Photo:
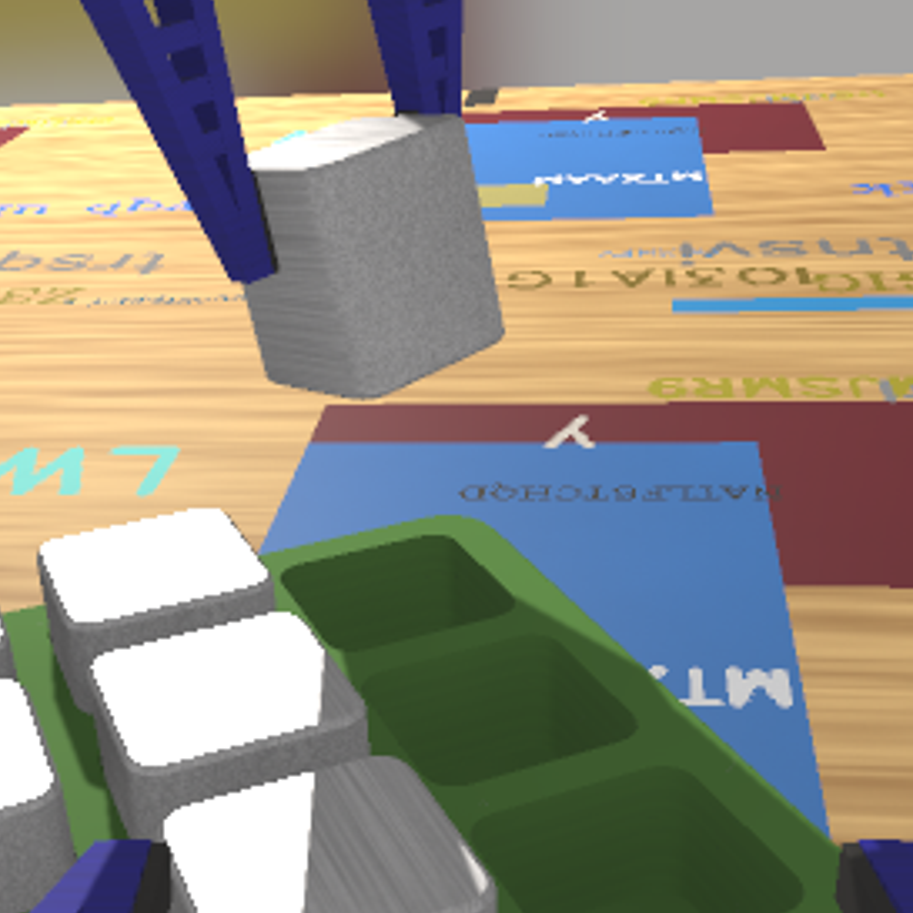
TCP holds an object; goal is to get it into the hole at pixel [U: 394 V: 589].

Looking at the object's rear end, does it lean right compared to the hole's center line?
no
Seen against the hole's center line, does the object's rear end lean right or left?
left
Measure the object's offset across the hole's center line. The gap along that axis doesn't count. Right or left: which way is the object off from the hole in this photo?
It's off to the right.
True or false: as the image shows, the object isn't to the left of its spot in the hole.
True
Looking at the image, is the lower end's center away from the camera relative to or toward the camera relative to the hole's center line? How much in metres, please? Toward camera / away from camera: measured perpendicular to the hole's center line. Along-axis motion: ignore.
away, 0.0181 m
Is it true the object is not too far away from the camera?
No
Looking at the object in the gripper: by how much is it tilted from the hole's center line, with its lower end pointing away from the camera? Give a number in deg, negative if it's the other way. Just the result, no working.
-3
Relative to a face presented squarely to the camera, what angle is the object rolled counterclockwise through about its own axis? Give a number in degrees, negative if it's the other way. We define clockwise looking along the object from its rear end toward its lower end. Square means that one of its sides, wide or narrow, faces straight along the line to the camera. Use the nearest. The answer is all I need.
35
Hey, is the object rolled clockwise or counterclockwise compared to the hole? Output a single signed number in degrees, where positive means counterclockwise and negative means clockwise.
18
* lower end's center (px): [385, 360]
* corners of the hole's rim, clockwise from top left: [272, 570], [446, 530], [526, 609], [335, 657]
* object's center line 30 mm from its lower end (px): [339, 161]
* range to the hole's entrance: 22.9 cm
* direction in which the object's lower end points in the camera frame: [0.21, 0.88, 0.42]
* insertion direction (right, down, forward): [0.06, 0.88, 0.48]
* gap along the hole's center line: 0.0296 m
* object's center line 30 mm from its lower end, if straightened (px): [372, 159]
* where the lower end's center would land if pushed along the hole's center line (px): [396, 535]
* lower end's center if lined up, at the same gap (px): [382, 404]
